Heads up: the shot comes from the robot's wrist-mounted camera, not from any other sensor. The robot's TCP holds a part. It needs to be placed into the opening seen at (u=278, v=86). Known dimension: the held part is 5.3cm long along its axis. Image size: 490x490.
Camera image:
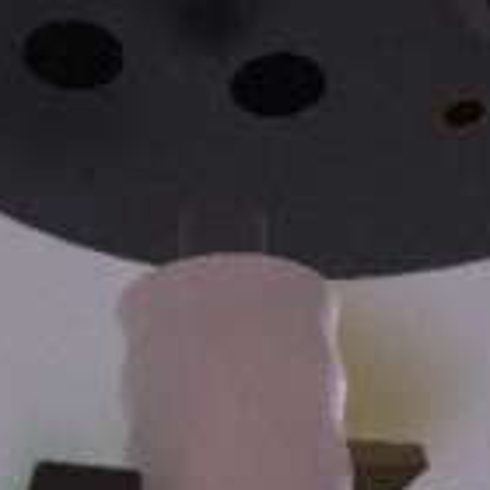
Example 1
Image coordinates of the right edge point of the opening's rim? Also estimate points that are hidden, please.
(326, 82)

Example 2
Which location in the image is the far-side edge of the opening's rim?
(279, 117)

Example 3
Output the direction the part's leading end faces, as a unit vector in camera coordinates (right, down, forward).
[-0.05, -0.93, 0.37]

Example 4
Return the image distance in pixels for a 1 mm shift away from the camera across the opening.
6.2

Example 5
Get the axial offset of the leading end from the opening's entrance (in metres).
0.013

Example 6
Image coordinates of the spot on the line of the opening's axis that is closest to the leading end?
(286, 189)

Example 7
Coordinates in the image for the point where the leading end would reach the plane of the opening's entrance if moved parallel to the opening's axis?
(216, 119)

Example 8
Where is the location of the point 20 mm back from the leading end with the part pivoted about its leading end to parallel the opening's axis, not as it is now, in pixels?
(231, 388)

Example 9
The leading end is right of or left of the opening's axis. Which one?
Left

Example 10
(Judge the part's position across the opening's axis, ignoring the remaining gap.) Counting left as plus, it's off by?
7 mm

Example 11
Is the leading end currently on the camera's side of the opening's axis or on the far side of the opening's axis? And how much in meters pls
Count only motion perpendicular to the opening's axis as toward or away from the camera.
0.005 m to the far side

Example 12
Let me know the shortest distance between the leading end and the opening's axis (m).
0.008
